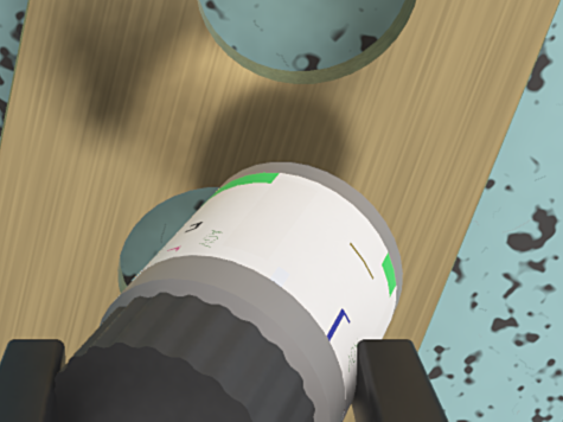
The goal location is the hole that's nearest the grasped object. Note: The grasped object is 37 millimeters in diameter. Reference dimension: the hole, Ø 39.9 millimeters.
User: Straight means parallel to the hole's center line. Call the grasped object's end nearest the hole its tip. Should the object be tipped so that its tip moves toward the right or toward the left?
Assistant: Its tip should move toward the left.
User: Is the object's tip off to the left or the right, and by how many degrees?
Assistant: The right, 26.0°
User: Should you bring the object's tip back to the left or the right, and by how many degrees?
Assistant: The left, 26.0°
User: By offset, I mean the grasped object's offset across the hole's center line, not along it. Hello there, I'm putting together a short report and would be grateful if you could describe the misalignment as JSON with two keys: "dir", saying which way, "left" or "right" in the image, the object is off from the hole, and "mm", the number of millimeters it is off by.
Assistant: {"dir": "right", "mm": 16.4}
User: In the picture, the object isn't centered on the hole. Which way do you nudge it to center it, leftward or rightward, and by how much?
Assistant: Leftward, 16.4 mm
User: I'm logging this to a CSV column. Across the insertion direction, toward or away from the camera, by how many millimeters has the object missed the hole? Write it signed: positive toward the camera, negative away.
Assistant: 13.3
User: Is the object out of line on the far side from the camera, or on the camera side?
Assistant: On the camera side, 13.3 mm.
